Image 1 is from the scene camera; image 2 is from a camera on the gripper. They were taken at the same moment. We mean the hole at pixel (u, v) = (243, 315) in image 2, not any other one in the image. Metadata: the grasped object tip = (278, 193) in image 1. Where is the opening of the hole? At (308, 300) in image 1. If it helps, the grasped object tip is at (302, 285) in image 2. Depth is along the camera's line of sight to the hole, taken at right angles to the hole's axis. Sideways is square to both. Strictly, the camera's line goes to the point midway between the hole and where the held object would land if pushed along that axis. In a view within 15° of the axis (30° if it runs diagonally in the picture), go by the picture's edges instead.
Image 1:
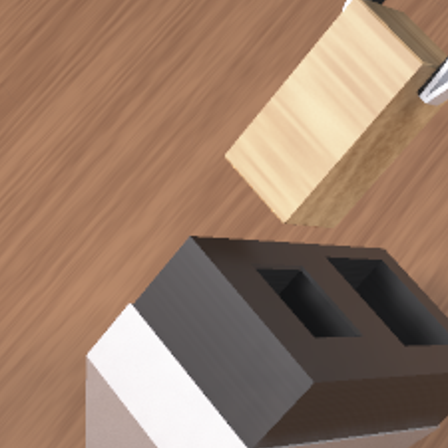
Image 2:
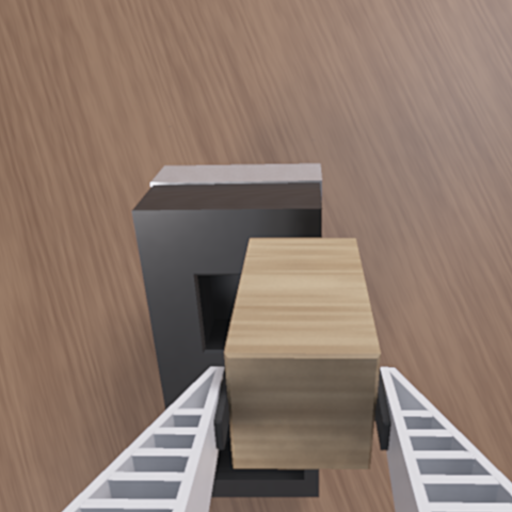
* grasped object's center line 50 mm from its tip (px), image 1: (374, 81)
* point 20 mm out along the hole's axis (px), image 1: (344, 260)
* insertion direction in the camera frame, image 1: [-0.56, 0.69, 0.46]
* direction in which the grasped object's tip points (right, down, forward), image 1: [-0.56, 0.69, 0.46]
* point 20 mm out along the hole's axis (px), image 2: (238, 341)
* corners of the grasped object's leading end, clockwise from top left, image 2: (252, 239), (353, 239), (348, 327), (256, 326)
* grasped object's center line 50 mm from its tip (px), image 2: (302, 370)
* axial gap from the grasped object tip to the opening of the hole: 27.7 mm
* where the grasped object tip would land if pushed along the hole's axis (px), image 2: (302, 253)
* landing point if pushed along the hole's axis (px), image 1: (228, 251)
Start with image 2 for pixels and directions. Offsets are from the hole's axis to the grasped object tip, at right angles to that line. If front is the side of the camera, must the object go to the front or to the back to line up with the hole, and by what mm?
To the back, 29.1 mm.
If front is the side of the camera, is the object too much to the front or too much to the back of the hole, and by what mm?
Too much to the front, 29.1 mm.
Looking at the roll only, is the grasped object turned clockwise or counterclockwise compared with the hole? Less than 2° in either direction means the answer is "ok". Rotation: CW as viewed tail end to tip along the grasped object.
ok
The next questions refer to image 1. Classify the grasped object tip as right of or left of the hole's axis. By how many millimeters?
left, 32.2 mm
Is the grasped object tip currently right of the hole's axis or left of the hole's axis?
left
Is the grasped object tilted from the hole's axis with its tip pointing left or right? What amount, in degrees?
0°
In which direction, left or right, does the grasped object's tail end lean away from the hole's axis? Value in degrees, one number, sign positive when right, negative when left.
0
